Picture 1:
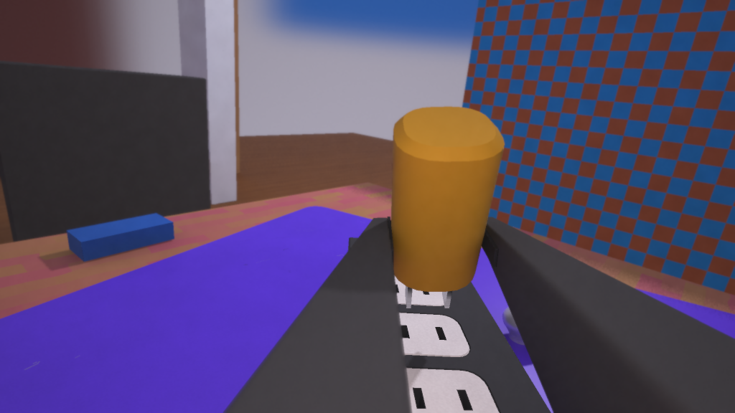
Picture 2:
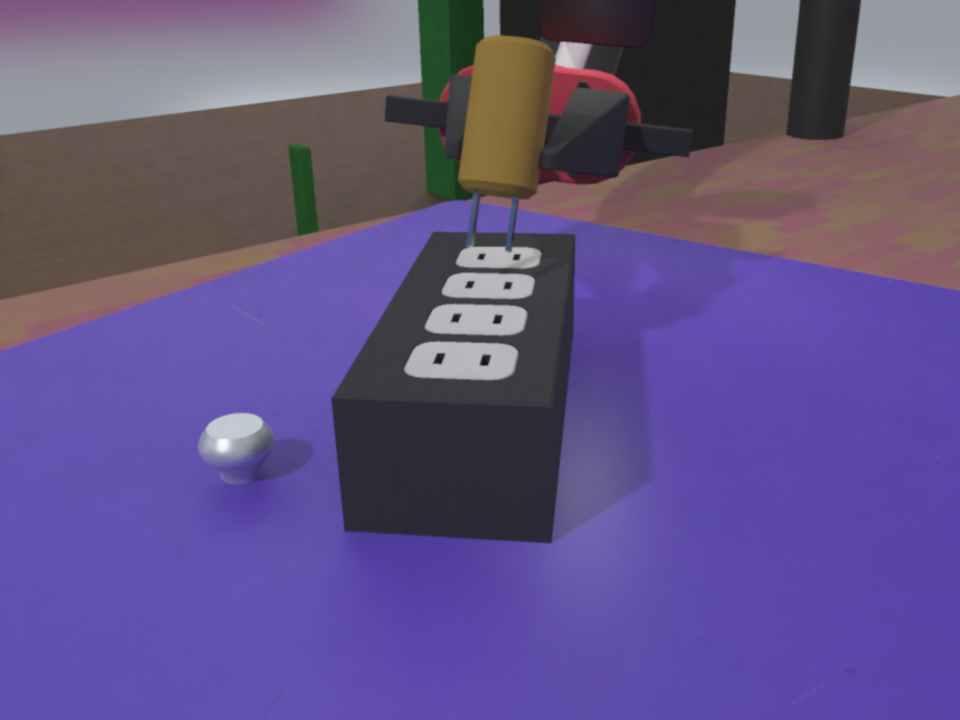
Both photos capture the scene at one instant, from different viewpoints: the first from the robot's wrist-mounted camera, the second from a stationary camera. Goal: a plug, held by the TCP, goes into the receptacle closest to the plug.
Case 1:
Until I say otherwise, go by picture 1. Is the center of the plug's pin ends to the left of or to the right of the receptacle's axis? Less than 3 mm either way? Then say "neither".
neither
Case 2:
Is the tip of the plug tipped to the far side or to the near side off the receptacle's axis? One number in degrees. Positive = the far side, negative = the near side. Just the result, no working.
21.6
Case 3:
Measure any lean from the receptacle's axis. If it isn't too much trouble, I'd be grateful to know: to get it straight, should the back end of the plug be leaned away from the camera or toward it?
Away
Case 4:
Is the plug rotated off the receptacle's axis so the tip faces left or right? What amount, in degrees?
Right, 1.1 degrees
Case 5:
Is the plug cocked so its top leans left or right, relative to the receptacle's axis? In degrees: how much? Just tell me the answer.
Left, 1.1 degrees
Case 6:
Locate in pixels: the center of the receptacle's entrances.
(422, 332)
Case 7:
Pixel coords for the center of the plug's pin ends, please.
(426, 301)
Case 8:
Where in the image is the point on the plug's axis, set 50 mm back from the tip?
(441, 178)
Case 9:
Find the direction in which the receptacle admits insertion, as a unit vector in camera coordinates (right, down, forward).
[-0.09, 0.95, 0.30]
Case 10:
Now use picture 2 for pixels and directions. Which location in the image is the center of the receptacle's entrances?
(488, 285)
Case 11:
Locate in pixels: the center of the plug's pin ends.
(488, 249)
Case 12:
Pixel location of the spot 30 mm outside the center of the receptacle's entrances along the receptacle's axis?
(487, 195)
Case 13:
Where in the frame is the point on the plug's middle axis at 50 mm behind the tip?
(510, 93)
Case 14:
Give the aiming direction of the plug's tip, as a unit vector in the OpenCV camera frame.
[-0.14, 0.99, 0.09]
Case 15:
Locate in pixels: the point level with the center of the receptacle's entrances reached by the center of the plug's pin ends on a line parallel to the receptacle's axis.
(489, 285)
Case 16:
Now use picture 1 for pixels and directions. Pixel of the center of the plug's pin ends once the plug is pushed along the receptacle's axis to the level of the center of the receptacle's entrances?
(421, 332)
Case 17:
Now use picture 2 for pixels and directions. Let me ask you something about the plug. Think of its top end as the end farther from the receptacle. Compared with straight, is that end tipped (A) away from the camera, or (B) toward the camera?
A
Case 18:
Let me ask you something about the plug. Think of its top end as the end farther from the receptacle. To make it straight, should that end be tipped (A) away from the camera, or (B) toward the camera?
B
